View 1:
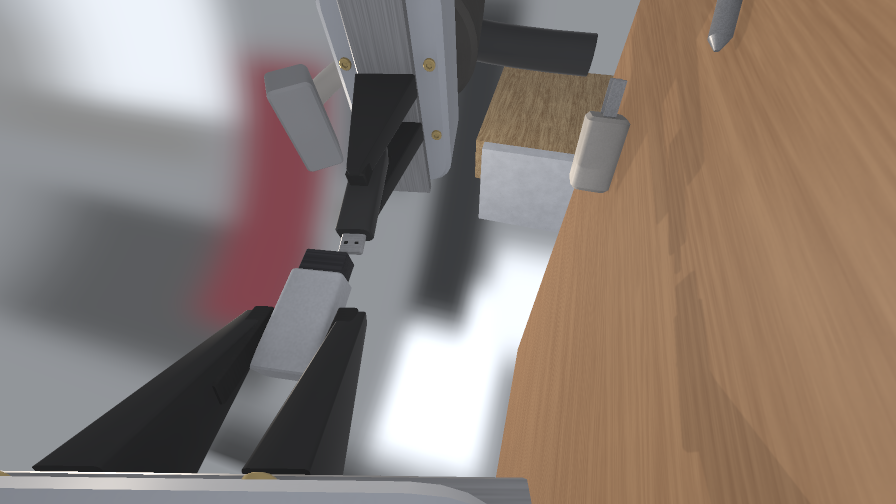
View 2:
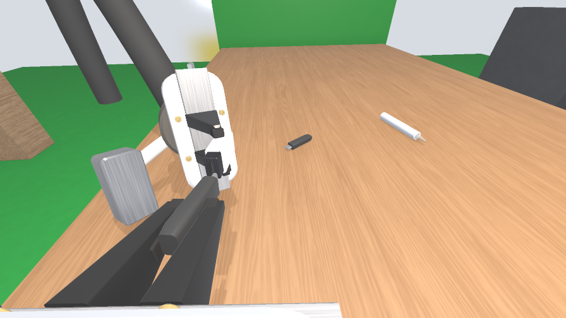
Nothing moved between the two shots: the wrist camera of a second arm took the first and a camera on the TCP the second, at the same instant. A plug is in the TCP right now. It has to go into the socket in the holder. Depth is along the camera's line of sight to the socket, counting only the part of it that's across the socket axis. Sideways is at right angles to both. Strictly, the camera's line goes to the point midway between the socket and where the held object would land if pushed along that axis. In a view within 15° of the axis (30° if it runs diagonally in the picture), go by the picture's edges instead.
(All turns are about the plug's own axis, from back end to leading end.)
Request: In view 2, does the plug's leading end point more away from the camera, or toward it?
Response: Away
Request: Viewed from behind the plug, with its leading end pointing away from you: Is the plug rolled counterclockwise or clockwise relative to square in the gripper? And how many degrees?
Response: Clockwise, 0.2 deg
